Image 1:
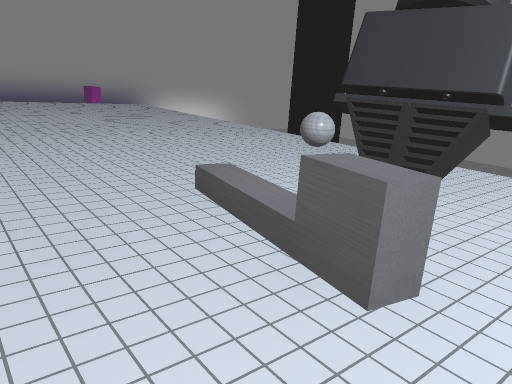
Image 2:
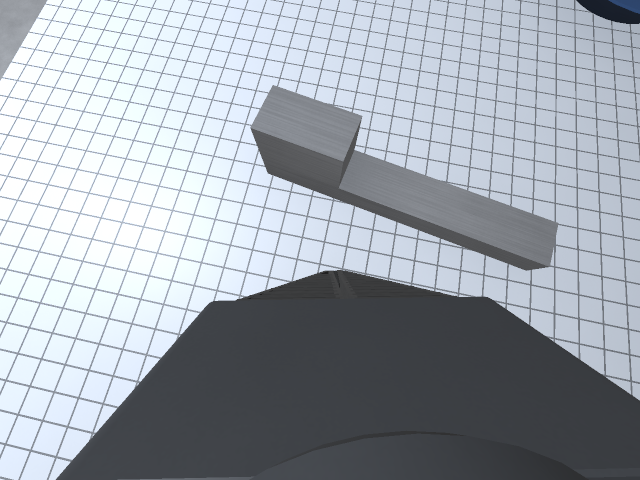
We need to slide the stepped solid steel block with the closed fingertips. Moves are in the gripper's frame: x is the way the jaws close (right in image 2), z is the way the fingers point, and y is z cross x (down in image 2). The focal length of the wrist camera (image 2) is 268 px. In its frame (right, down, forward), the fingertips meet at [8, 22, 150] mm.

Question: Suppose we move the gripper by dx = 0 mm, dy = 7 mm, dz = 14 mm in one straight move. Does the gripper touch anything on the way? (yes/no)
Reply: yes

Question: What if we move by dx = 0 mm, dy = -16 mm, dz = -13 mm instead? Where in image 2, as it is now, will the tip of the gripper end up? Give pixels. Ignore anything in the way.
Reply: [336, 256]
